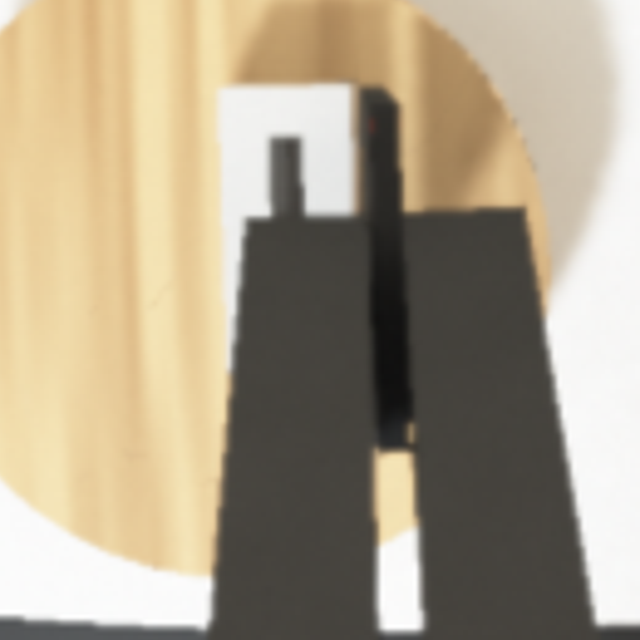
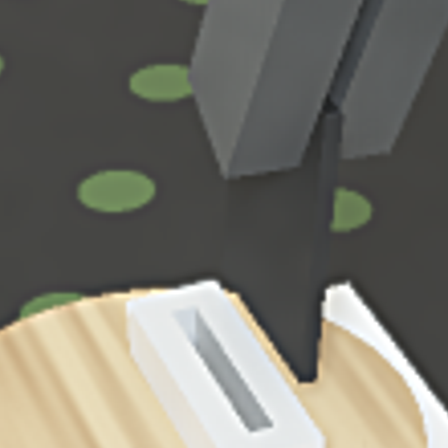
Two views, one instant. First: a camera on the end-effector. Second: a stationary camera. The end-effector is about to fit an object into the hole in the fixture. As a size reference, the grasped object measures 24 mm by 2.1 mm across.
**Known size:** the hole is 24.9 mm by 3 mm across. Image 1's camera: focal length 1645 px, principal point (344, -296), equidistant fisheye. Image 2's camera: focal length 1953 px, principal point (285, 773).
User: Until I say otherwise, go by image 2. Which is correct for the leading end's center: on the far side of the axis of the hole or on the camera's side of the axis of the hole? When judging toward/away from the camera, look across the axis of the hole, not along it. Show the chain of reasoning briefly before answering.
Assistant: Leading end at (267, 327), hole at (221, 367)
Gap along the axis ≈ 0.4 mm
Pushed straight in, it lands at (267, 330)
Its miss has a component of 35.5 px away from the camera
Scale that way ≈ 5.15 px/mm
Offset = 35.5 / 5.15 = 6.9 mm
Answer: far side

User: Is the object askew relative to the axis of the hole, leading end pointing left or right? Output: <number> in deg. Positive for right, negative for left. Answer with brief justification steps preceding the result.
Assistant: Leading end at (267, 327)
10 mm back along its center line: (273, 250)
If it were straight, that would be at (266, 252)
The difference has a component of 8.0 px right
At about 8.92 px/mm, that's 8.0 / 8.92 = 0.9 mm
Its rear end leans asin(0.9 / 10) = 5° that way, so its leading end points left
Answer: -5

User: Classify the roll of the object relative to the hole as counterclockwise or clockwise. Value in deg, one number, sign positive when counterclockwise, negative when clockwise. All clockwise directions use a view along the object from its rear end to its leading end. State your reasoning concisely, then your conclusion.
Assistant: Across its leading end, its midline runs from (259, 328) to (275, 326)
Matched to the hole, that would run from (259, 328) to (275, 326)
So it's rolled about 0°
Answer: 0
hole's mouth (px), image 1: (289, 277)
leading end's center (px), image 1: (375, 225)
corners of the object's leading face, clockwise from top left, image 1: (358, 87), (383, 86), (391, 360), (366, 361)
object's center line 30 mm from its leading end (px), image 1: (388, 277)
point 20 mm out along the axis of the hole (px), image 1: (256, 320)
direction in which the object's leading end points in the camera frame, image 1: [-0.01, 0.20, 0.98]
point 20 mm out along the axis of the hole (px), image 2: (214, 210)
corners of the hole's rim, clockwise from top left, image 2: (170, 311), (195, 306), (274, 426), (249, 433)
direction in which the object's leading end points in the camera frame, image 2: [-0.08, 0.71, 0.70]
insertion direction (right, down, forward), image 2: [0.01, 0.67, 0.74]
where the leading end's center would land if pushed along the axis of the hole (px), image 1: (375, 224)
